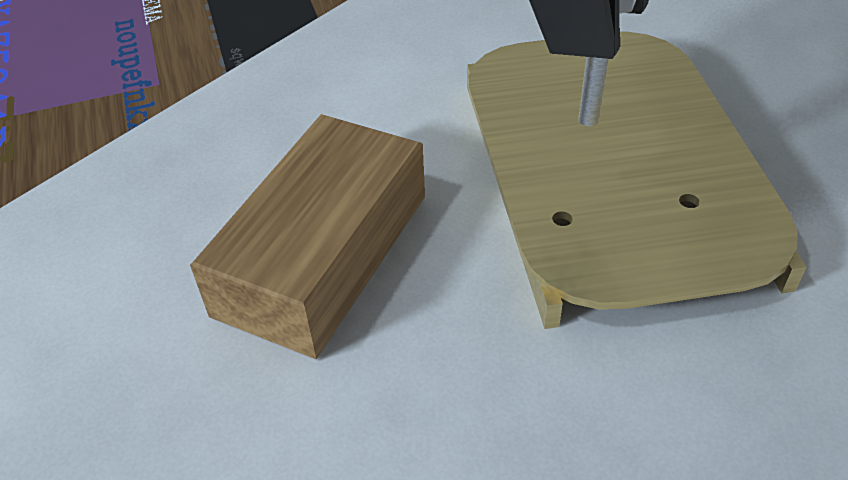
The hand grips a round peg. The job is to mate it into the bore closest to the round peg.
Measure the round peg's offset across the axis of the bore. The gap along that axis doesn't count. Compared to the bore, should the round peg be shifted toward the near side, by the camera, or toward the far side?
Toward the near side, 8.4 mm.
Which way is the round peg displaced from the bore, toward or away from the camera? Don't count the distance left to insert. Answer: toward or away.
away
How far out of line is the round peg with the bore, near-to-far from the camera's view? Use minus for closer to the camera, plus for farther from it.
+8.4 mm
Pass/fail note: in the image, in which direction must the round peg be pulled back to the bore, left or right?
Left
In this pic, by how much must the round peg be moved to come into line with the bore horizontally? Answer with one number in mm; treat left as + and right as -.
+2.6 mm
